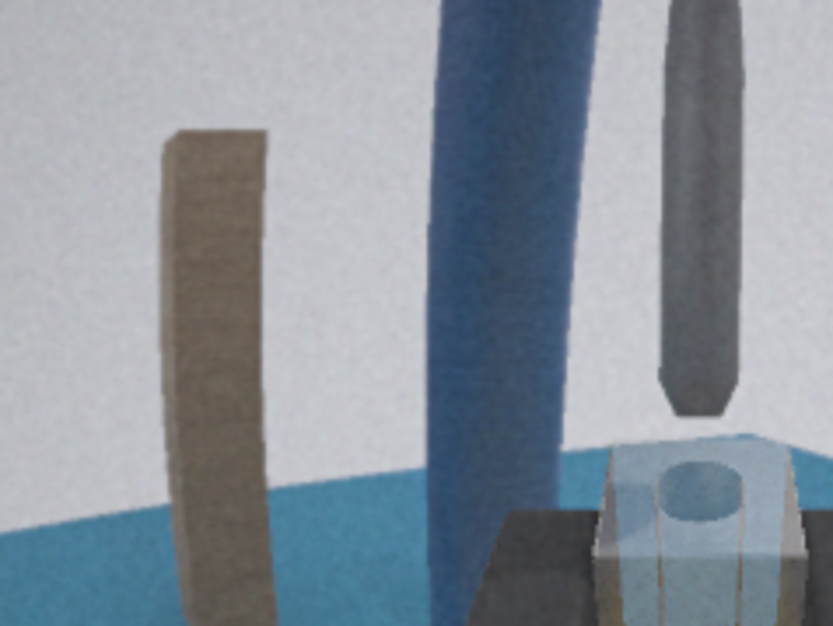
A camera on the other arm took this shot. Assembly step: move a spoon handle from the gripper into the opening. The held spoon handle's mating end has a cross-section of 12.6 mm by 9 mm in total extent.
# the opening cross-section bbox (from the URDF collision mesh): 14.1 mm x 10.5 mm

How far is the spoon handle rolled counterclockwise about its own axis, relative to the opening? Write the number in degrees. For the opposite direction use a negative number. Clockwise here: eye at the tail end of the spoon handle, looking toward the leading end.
-1.4
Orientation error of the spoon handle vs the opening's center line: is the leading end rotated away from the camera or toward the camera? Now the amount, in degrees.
Toward, 20.0°
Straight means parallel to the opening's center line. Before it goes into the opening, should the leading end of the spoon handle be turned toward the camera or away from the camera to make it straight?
away
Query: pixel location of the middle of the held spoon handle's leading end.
[698, 414]
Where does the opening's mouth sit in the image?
[700, 490]
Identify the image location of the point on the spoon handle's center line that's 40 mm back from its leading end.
[704, 71]
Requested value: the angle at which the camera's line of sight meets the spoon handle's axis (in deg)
83.4°
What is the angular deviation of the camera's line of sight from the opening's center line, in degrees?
58.6°
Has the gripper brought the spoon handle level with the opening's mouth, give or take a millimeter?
No
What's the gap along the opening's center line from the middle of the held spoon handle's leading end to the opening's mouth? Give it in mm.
10.2 mm
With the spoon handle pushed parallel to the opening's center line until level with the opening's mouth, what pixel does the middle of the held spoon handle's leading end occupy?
[698, 490]
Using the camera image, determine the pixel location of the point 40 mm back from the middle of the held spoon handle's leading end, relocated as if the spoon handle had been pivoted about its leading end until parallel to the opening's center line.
[698, 59]
